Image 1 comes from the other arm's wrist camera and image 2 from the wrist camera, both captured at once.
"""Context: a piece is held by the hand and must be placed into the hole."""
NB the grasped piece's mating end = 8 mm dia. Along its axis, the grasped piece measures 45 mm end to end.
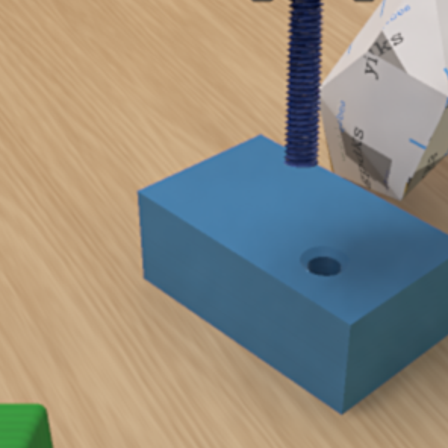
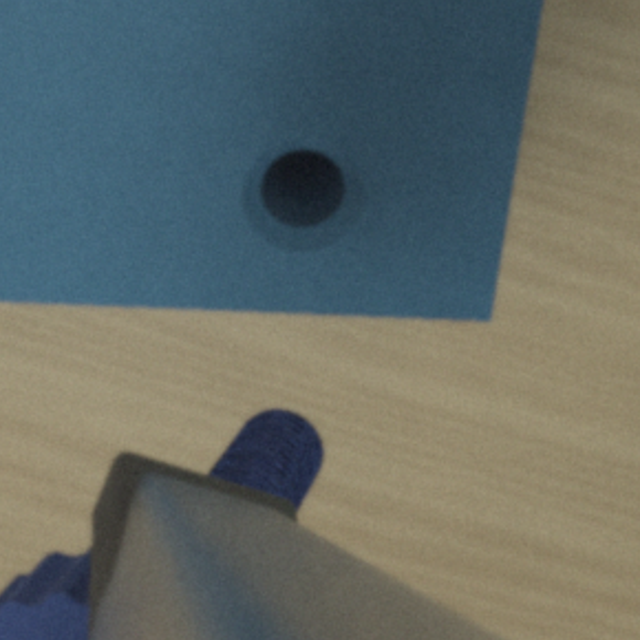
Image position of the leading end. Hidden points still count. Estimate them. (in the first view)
(301,164)

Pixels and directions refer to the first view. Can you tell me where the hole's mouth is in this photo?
(324,260)

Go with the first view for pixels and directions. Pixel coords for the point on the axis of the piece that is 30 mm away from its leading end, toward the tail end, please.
(305,25)

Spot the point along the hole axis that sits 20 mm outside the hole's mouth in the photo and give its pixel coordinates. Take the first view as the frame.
(329,192)

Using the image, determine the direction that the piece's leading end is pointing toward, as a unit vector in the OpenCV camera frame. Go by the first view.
[-0.05, 0.93, 0.36]

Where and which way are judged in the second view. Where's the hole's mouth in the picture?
(302,196)

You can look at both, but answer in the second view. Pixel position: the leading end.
(281,448)

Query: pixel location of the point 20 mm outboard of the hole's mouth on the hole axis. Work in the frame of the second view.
(298,290)

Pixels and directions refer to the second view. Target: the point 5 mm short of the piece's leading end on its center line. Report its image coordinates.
(267,470)

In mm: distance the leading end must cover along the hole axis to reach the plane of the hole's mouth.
31.3 mm

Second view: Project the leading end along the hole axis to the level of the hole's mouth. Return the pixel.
(290,279)

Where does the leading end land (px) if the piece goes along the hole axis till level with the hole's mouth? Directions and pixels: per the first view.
(295,275)

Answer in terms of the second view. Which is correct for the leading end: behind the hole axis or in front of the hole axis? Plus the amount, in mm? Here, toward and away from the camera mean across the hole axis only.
Behind, 9.6 mm

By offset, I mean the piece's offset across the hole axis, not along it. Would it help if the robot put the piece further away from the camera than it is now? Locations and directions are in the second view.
No

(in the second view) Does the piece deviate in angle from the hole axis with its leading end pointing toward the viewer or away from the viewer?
Away

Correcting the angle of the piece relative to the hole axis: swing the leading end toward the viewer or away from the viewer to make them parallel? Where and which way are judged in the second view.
Toward

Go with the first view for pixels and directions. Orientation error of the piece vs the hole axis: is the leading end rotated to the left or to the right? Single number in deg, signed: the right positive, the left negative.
1

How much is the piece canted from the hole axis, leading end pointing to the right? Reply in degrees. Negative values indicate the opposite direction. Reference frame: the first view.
1

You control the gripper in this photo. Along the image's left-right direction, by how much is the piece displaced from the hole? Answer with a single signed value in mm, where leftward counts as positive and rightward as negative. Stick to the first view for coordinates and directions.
+6.9 mm

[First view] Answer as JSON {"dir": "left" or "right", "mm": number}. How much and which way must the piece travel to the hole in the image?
{"dir": "right", "mm": 6.9}
